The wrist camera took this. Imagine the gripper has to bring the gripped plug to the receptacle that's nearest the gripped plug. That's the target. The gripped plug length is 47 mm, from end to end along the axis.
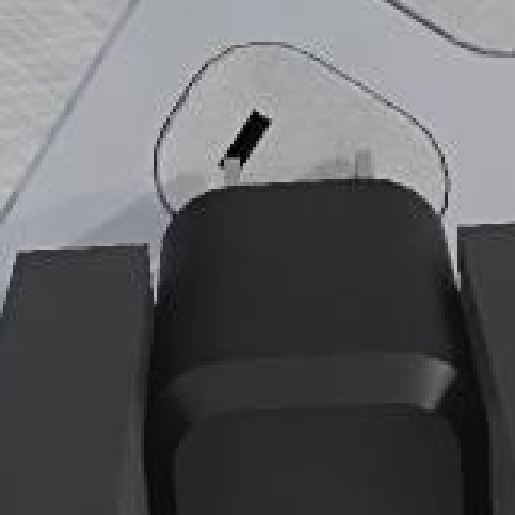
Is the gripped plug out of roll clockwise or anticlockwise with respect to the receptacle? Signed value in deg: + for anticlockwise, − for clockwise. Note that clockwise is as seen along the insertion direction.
+35
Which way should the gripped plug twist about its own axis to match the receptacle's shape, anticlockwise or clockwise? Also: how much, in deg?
clockwise, 35°
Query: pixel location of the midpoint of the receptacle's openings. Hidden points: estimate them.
(299, 177)
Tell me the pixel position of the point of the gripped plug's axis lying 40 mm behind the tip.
(316, 454)
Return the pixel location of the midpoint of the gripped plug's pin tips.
(298, 181)
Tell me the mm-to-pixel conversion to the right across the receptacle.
10.2
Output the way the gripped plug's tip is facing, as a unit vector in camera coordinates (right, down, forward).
[0.01, -0.31, 0.95]
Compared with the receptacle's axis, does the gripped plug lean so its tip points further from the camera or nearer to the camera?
nearer
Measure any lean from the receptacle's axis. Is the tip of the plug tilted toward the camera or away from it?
toward
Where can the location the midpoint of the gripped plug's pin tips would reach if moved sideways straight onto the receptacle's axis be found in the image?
(298, 182)
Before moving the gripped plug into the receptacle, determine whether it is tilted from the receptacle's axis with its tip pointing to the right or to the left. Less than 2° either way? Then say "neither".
left
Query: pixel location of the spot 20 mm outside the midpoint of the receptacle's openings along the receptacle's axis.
(282, 260)
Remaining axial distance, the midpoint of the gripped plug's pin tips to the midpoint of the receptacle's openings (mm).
1 mm
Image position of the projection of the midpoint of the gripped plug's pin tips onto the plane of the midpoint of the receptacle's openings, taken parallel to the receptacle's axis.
(299, 177)
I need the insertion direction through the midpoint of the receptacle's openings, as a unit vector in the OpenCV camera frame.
[0.12, -0.16, 0.98]
